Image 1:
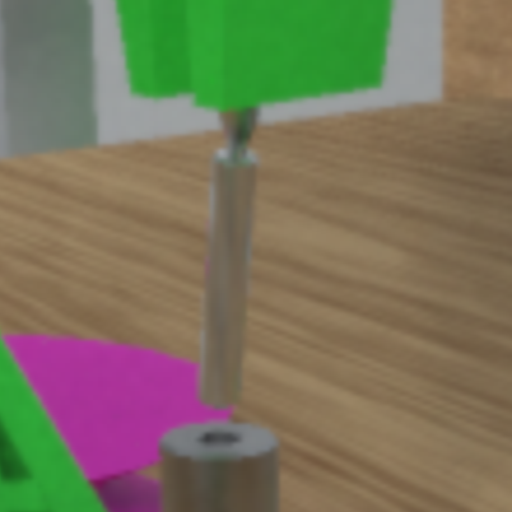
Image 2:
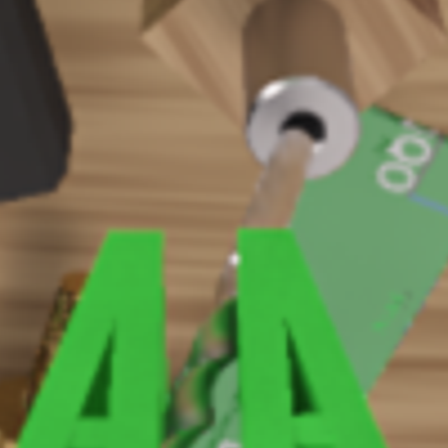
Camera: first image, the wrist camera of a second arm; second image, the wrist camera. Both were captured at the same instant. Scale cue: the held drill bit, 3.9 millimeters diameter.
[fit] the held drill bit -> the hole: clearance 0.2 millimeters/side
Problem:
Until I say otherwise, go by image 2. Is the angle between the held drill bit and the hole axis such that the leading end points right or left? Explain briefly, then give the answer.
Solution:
Leading end at (295, 147)
30 mm back along its center line: (231, 311)
If it were straight, that would be at (310, 325)
The difference has a component of 77.7 px left
At about 12.56 px/mm, that's 77.7 / 12.56 = 6.2 mm
Its tail end leans asin(6.2 / 30) = 12° that way, so its leading end points right
Answer: right

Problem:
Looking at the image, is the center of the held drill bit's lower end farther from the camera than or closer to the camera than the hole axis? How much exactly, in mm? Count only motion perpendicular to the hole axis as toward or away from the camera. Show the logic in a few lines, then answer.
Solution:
Image 2: leading end at (295, 147), hole at (302, 131)
Image 1: leading end at (218, 401), hole at (217, 437)
Let g be the gap along the axis, d the offset away from image 2's camera, and s the offset to the right in image 2
s ≈ -0.8 mm
In image 2 it looks 1.3 mm out along the axis: 0.47 g + 0.88 d = 1.3
In image 1 it looks 3.3 mm out along the axis: 0.96 g + 0.18 d + 0.23 s = 3.3
Solving: g = 3.7 mm, d = -0.5 mm
Answer: closer, 0.5 mm

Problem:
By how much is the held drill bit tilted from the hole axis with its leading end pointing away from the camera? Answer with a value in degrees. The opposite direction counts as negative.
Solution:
3

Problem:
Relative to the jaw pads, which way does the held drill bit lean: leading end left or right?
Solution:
right
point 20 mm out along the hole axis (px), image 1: (211, 227)
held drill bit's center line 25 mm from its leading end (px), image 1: (235, 148)
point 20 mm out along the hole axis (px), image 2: (313, 241)
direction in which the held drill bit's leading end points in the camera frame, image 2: [0.21, -0.49, 0.85]
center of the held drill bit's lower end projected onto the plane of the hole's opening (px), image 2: (293, 128)
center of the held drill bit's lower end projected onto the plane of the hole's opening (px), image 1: (219, 440)

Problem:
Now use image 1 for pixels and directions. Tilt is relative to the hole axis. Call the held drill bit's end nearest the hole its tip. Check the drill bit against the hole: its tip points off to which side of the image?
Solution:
Left
